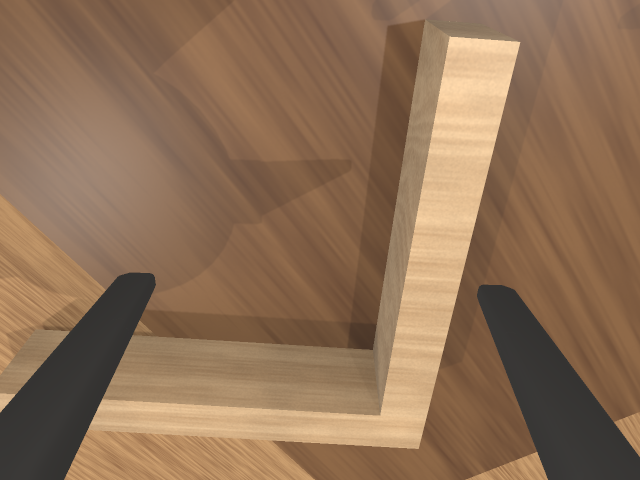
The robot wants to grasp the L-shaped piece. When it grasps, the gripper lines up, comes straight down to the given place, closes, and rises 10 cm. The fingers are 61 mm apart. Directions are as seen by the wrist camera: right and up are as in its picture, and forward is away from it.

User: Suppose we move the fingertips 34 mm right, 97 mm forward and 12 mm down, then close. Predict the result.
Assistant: It's held firmly, and lifts cleanly.
